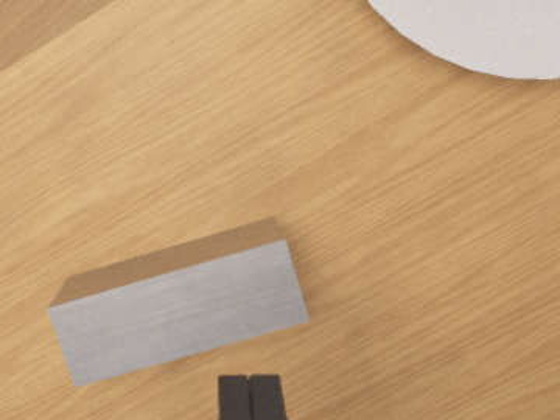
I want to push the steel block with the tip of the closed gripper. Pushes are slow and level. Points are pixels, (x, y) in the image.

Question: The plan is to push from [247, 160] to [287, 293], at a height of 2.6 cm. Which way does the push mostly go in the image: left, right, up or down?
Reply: down

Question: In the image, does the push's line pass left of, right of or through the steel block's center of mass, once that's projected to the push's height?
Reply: Right of it

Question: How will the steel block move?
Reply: It slides, and turns clockwise by about 25° (seen from above).
